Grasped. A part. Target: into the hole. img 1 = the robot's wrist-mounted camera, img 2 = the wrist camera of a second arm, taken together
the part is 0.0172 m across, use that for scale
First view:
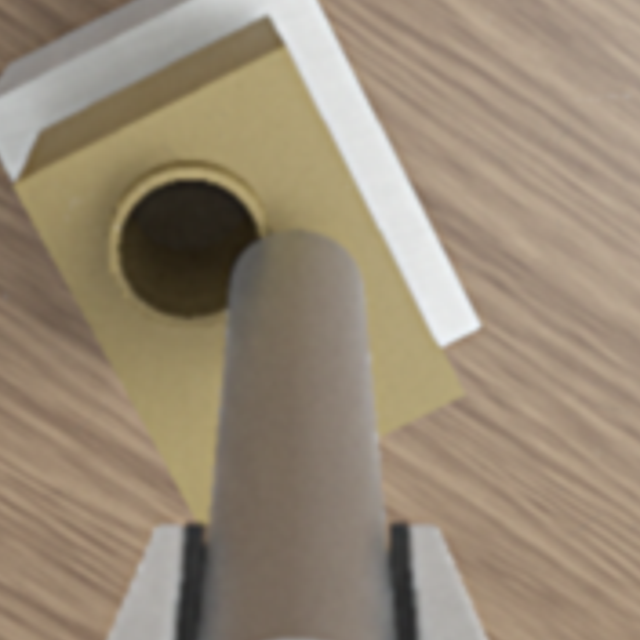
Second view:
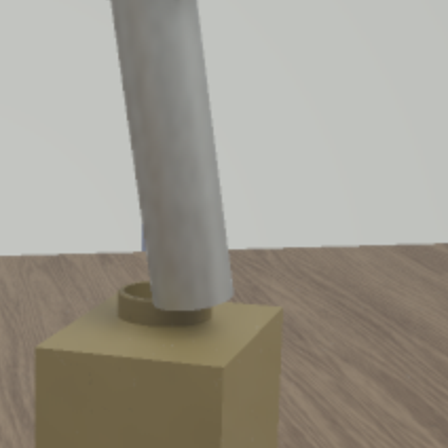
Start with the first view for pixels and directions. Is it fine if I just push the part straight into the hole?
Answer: Not yet. Tilt the part's tail end 4 deg right and 8 deg up in the image, pivoting on its leading end. Shift the part 14 mm left and 6 mm up in the image. Then guide it straight in.
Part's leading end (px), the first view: (296, 292)
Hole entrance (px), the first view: (189, 248)
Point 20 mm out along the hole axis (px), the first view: (191, 285)
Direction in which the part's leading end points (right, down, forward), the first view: [0.00, -0.31, 0.95]
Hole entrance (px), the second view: (164, 290)
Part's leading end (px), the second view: (193, 298)
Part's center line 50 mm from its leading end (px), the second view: (162, 68)
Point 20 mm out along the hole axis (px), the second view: (166, 202)
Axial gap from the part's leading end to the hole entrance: 2 mm
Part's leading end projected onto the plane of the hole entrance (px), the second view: (193, 305)
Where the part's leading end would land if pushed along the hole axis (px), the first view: (296, 289)
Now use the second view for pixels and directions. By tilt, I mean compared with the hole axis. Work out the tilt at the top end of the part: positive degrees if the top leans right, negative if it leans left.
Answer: -9°
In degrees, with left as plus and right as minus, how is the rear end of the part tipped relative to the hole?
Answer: +9°
